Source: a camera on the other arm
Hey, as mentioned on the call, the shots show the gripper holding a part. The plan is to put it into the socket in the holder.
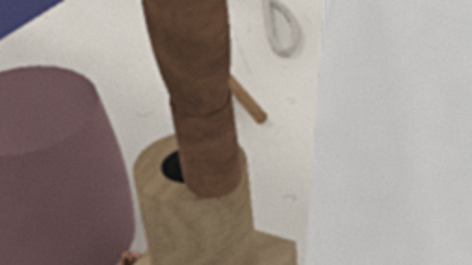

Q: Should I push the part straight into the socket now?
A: Not yet. Swing the part's upper end 5° away from the viewer, pivoting on its tip. Move the part 4 mm to the left and 9 mm away from the viewer. Then slide it straight in.
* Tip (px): (213, 178)
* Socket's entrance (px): (189, 164)
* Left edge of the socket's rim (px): (160, 168)
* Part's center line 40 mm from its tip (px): (186, 15)
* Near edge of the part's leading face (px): (216, 197)
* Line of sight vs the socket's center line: 52°
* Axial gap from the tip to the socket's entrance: 2 mm
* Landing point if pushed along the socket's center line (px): (214, 187)
